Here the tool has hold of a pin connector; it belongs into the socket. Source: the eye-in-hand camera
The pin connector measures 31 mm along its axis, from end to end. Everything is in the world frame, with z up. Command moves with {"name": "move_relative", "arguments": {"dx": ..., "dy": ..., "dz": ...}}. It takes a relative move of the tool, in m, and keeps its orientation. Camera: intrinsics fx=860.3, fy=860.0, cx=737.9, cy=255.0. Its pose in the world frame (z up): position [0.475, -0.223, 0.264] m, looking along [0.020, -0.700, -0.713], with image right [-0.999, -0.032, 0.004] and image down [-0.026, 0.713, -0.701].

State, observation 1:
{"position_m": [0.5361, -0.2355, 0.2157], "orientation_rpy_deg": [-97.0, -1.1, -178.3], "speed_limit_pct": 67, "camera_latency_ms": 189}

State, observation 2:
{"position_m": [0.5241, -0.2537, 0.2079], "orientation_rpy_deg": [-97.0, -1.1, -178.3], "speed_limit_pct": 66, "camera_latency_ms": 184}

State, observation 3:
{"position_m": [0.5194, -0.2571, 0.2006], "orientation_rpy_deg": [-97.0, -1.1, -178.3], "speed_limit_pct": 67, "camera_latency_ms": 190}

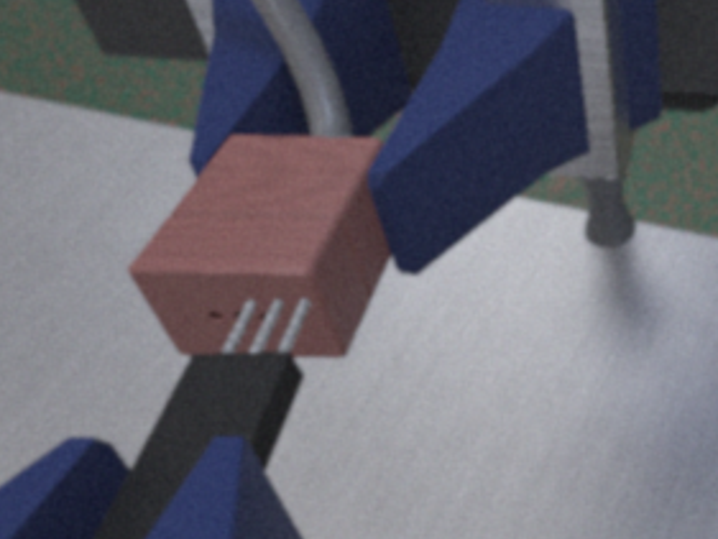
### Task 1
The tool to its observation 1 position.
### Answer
{"name": "move_relative", "arguments": {"dx": 0.0167, "dy": 0.0216, "dz": 0.0151}}
